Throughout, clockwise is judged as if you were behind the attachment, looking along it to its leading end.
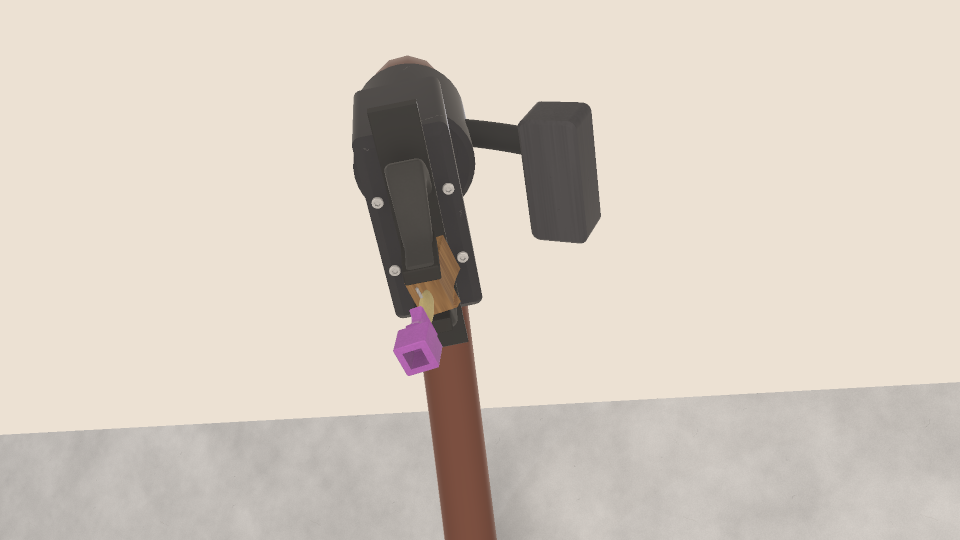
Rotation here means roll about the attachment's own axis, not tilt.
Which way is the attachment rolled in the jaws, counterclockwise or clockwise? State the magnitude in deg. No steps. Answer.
Clockwise, 14°

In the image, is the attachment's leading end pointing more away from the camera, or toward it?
Toward
